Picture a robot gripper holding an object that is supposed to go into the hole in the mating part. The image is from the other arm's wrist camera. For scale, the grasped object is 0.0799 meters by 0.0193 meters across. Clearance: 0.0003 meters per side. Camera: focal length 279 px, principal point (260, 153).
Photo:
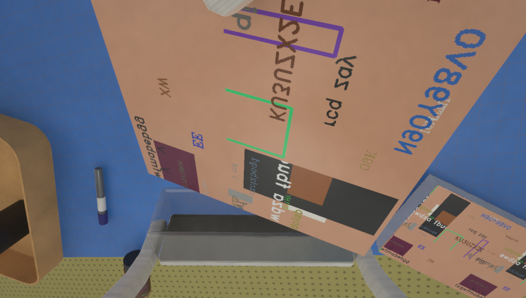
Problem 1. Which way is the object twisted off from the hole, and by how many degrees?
Clockwise, 21.9°
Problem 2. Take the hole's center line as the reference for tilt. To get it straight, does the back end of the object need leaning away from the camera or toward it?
Away from the camera
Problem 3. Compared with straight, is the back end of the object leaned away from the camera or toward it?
Toward the camera
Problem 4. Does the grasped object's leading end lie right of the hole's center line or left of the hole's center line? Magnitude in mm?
0 mm
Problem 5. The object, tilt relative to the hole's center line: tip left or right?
Left
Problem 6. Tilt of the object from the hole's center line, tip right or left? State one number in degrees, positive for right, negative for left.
-2.8
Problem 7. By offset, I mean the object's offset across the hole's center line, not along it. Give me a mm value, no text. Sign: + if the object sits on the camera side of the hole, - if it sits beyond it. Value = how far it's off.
4
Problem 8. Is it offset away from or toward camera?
Toward
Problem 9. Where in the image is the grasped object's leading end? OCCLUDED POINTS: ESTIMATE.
(256, 191)
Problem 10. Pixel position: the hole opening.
(257, 210)
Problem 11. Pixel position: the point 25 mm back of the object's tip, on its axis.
(261, 140)
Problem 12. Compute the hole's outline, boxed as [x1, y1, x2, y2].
[153, 190, 360, 231]
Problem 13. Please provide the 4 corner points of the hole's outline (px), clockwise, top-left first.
(166, 190), (348, 192), (360, 231), (153, 230)
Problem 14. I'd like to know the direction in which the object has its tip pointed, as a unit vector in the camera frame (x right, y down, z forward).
[-0.06, 0.71, 0.70]
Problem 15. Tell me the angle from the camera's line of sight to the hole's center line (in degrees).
36.6
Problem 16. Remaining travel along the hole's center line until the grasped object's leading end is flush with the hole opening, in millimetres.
16 mm
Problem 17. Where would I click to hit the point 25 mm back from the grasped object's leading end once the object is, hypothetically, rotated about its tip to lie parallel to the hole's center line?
(257, 138)
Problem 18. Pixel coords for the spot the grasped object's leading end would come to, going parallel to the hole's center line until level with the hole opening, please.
(256, 217)
